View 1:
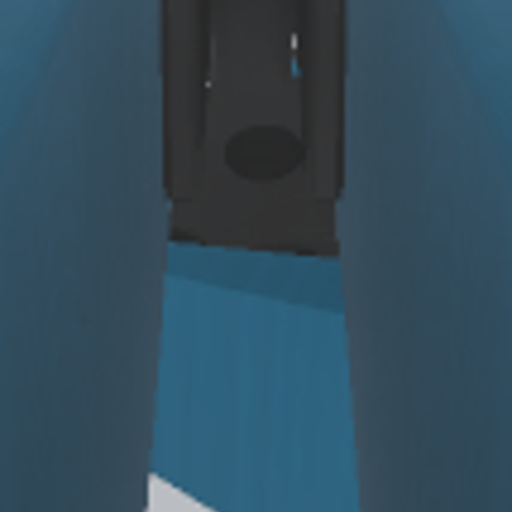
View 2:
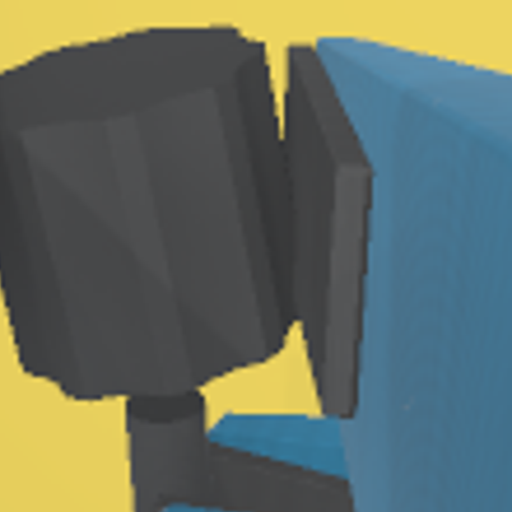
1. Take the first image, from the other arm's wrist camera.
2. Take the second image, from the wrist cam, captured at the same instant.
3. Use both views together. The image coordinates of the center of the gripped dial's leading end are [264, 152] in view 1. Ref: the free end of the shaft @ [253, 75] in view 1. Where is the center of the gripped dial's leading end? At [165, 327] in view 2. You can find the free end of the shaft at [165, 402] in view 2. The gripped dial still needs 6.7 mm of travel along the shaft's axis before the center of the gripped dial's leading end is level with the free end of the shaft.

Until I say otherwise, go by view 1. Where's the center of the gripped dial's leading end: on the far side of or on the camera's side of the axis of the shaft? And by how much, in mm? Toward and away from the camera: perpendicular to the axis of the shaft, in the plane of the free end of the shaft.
camera's side, 0.8 mm
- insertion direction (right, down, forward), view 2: [0.07, 0.95, 0.31]
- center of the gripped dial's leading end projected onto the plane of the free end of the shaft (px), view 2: [171, 409]
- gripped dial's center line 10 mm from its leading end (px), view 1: [269, 240]
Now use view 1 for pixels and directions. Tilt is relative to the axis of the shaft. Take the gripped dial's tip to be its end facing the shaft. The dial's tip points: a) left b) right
a
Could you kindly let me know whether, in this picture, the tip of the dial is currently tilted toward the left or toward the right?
The tip is tilted toward the left.
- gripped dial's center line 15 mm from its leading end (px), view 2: [123, 137]
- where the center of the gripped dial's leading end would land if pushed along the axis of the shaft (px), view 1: [264, 81]
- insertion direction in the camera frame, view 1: [0.00, -0.89, -0.46]
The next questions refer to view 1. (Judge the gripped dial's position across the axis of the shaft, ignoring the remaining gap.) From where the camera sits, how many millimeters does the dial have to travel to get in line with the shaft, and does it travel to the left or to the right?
0.8 mm, to the left
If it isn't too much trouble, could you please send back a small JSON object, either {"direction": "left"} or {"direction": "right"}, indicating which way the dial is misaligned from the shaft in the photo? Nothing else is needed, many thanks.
{"direction": "right"}
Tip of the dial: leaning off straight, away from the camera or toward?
Toward
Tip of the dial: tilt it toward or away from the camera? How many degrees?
Away, 7°
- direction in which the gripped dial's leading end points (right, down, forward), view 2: [0.20, 0.93, 0.31]
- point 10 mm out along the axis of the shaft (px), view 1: [253, 179]
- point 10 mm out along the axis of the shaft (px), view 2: [155, 281]
